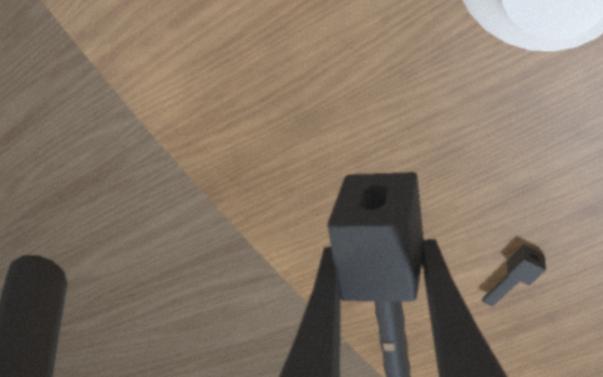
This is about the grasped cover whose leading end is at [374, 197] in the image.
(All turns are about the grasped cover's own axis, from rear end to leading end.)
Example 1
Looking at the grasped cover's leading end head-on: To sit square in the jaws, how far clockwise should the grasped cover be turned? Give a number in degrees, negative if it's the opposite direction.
-10
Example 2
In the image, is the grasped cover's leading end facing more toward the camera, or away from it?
Toward
